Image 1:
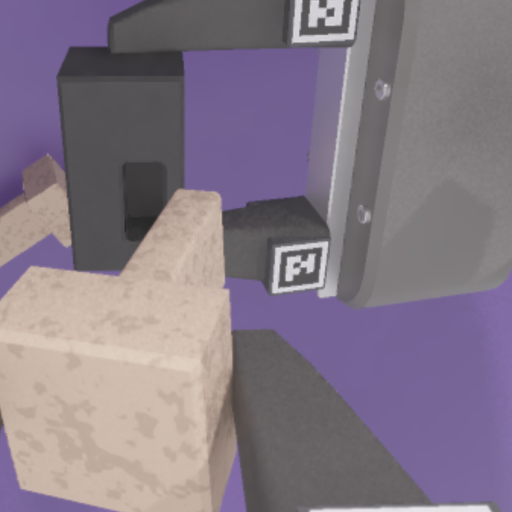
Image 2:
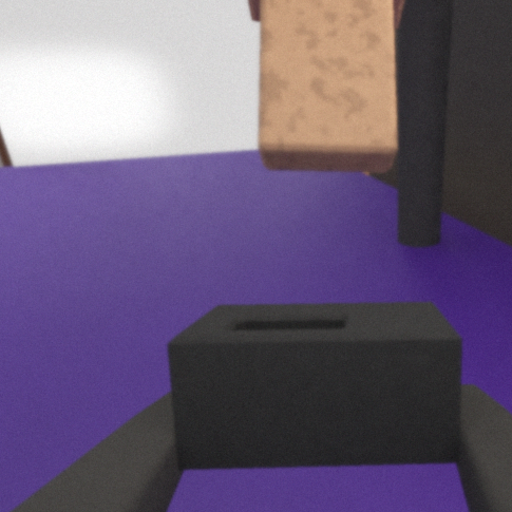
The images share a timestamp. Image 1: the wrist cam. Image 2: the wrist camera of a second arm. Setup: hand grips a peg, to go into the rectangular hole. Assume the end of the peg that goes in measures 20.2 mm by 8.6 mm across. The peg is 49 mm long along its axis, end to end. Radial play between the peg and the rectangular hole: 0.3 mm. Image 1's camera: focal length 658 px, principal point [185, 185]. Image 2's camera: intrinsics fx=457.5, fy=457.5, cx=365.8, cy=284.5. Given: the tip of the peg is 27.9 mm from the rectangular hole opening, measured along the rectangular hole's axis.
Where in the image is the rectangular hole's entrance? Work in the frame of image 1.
[143, 204]
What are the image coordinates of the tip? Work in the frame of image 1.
[201, 237]
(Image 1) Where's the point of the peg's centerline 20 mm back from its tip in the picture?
[167, 300]
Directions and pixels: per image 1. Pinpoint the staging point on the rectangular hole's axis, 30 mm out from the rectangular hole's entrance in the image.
[139, 282]
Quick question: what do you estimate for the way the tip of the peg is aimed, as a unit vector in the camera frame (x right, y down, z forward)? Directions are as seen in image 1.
[0.29, -0.44, 0.85]
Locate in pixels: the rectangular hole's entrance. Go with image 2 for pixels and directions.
[289, 322]
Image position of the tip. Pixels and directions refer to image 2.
[328, 161]
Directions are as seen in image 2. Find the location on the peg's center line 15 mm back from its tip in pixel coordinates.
[327, 71]
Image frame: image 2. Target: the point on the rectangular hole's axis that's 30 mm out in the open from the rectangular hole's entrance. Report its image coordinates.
[282, 156]
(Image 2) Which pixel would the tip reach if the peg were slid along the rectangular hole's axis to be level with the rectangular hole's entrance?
[332, 339]
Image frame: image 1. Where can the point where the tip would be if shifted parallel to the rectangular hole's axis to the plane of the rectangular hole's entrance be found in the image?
[194, 170]
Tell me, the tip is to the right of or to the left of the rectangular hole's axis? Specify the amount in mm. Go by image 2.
7.3 mm right
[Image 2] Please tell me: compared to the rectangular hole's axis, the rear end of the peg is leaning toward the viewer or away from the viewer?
Away
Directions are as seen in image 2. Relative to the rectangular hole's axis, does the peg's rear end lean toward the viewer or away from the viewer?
Away
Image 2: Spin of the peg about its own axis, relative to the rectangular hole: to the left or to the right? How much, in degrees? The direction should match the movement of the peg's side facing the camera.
4° right
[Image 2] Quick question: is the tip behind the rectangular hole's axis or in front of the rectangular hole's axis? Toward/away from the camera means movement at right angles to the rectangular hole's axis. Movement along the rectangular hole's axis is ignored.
In front
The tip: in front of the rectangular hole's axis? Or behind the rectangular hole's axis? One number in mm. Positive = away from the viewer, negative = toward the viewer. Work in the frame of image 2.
-12.5
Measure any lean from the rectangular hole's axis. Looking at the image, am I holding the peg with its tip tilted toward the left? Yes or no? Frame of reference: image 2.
Yes
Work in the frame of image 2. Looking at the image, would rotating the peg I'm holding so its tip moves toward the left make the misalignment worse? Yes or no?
Yes
